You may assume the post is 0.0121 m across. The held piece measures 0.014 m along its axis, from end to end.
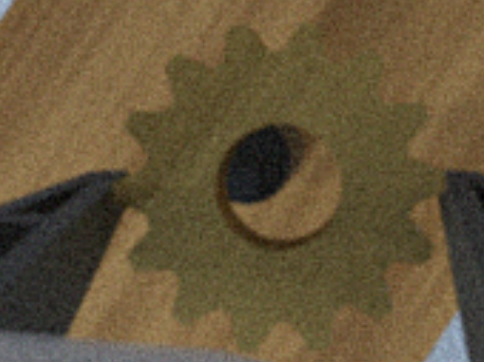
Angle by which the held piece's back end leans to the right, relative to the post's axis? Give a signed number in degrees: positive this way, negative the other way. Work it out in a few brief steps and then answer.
Leading end at [284, 180]
10 mm back along its center line: [280, 185]
If it were straight, that would be at [280, 185]
The difference has a component of 0.0 px to the right
At about 8.27 px/mm, that's 0.0 / 8.27 = 0.0 mm
Its back end leans asin(0.0 / 10) = 0° that way
So: 0
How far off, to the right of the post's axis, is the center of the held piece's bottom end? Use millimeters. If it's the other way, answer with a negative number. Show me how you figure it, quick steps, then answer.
Leading end at [284, 180], post at [247, 160]
Gap along the axis ≈ 10.2 mm
Pushed straight on, it lands at [288, 177]
Its miss has a component of 41.1 px to the right
Scale that way ≈ 7.31 px/mm
Offset = 41.1 / 7.31 = 5.6 mm
So: 5.6
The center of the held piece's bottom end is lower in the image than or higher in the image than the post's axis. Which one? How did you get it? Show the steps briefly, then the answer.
Leading end at [284, 180], post at [247, 160]
Gap along the axis ≈ 10.2 mm
Pushed straight on, it lands at [288, 177]
Its miss has a component of 16.4 px toward the bottom of the picture
Scale that way ≈ 7.34 px/mm
Offset = 16.4 / 7.34 = 2.2 mm
So: lower
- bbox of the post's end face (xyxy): [203, 116, 291, 204]
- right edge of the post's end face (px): [291, 160]
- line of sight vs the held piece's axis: 4 degrees
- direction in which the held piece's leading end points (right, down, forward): [0.00, 0.05, 1.00]
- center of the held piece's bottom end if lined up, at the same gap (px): [241, 163]
